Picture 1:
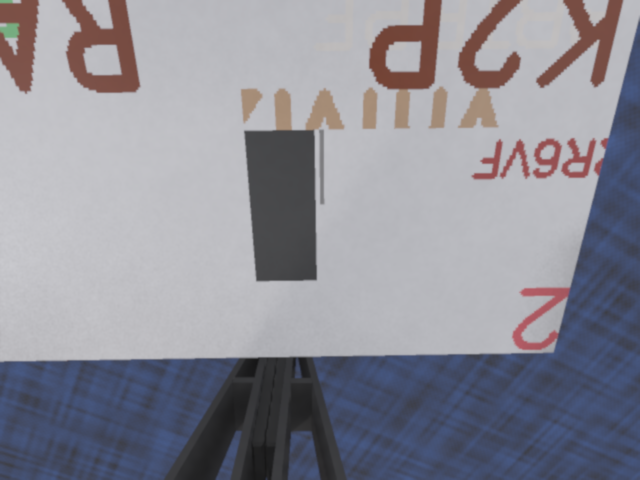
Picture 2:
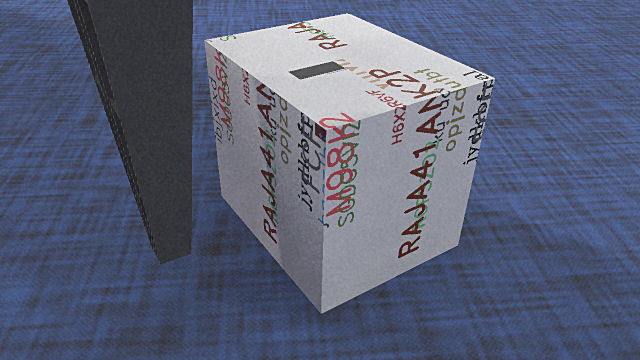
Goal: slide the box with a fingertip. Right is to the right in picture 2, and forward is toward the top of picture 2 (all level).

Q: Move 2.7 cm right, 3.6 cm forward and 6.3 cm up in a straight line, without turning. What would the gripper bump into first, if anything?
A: The box
